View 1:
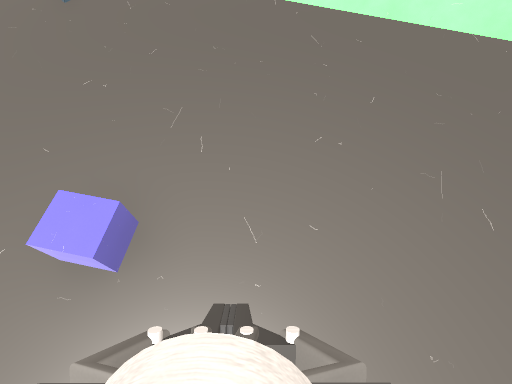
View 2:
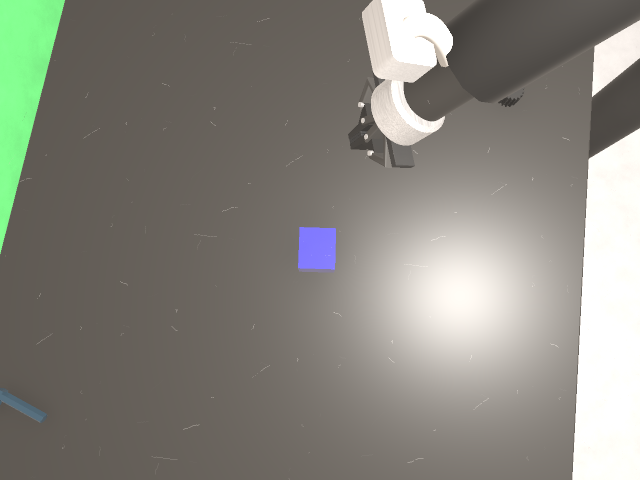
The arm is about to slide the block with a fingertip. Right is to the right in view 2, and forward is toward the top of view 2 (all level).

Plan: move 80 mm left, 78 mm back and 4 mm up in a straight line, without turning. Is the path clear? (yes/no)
yes
